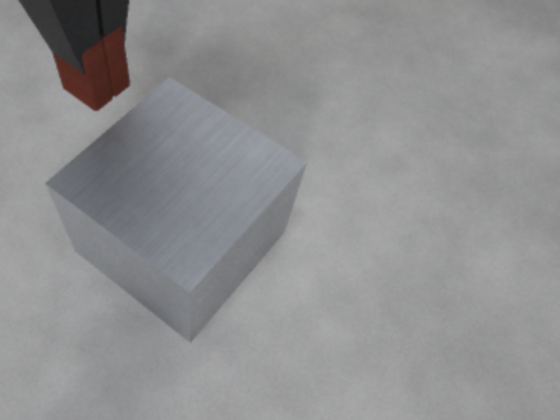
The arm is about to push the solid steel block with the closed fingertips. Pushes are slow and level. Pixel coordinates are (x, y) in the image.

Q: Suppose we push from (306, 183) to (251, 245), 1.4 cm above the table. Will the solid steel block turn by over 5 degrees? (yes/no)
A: yes
